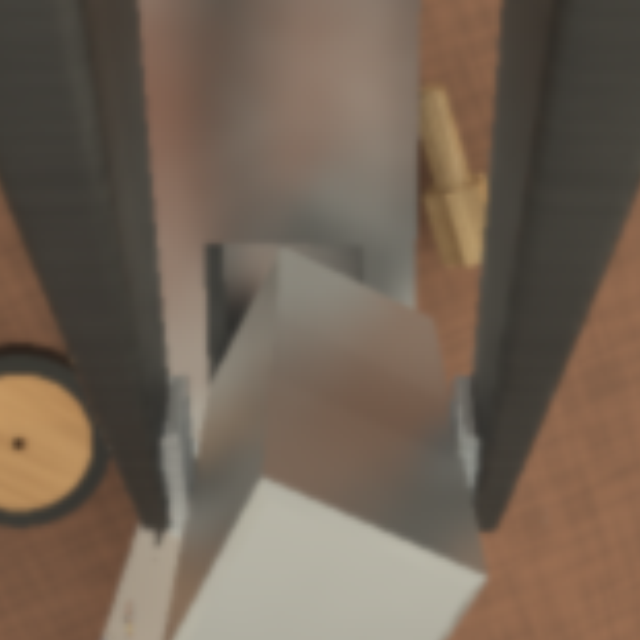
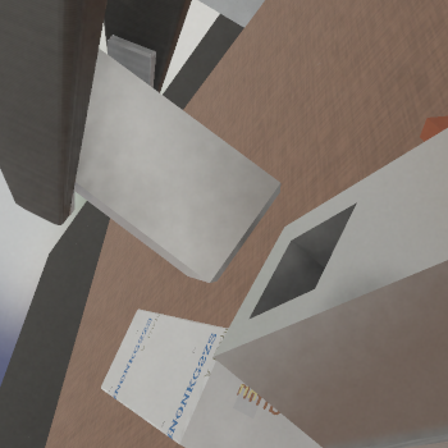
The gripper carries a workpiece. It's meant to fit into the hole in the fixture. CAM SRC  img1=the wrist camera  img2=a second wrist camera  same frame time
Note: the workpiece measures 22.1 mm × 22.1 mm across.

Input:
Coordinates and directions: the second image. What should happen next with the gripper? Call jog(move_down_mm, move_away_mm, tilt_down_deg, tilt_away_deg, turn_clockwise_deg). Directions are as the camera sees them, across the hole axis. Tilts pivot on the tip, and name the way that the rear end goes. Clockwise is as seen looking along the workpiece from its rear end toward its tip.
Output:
jog(-4.2, 3.5, -3, -1, -27)
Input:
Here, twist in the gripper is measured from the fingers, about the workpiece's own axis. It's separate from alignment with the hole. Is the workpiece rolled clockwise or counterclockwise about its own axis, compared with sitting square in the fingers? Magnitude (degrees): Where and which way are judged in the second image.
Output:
clockwise, 27°
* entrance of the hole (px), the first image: [284, 320]
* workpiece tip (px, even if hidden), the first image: [320, 349]
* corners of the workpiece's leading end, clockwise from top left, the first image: [286, 254], [421, 319], [352, 440], [220, 380]
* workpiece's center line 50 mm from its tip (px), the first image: [319, 537]
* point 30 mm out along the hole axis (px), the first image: [272, 395]
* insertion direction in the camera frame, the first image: [0.03, -0.42, 0.91]
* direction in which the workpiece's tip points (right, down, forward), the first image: [0.01, -0.46, 0.89]
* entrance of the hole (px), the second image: [301, 262]
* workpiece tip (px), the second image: [235, 236]
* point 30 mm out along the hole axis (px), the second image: [183, 165]
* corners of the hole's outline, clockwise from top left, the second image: [290, 240], [357, 202], [314, 289], [248, 319]
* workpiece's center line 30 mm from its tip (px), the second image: [110, 142]
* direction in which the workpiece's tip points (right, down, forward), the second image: [0.80, 0.60, -0.04]
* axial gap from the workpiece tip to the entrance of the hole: 14 mm
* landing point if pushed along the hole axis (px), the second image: [292, 282]
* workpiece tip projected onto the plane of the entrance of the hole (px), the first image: [322, 317]
